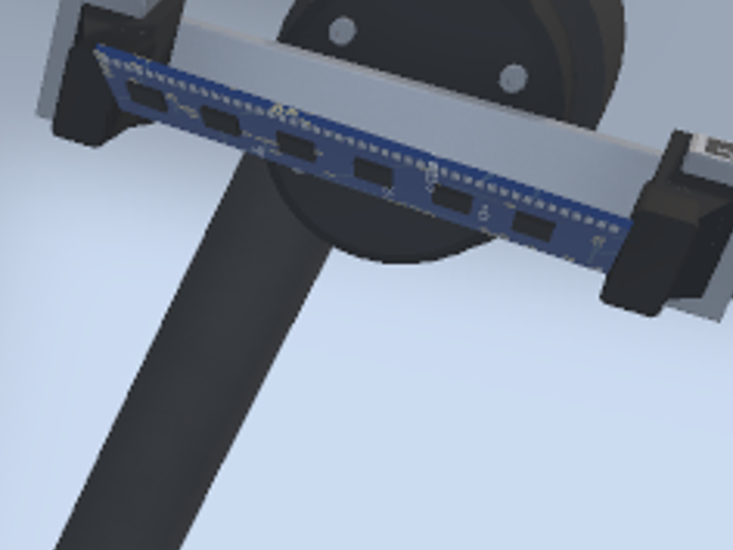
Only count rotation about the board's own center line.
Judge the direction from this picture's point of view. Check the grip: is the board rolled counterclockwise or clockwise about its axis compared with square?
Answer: Clockwise

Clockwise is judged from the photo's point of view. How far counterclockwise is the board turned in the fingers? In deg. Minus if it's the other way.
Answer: -2.1

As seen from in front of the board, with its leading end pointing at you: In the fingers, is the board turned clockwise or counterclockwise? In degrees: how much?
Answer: 2.1° clockwise

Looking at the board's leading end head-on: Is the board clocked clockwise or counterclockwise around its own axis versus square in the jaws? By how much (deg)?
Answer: 2.1° clockwise

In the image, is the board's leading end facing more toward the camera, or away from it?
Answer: Toward
